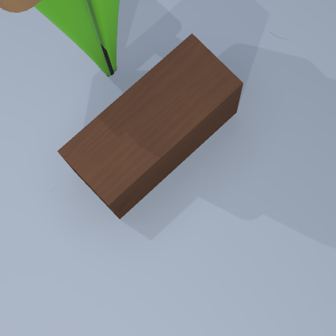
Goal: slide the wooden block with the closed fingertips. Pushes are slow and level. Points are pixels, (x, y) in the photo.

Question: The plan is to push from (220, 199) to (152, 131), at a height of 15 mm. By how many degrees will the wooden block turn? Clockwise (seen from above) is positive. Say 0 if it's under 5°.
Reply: 0
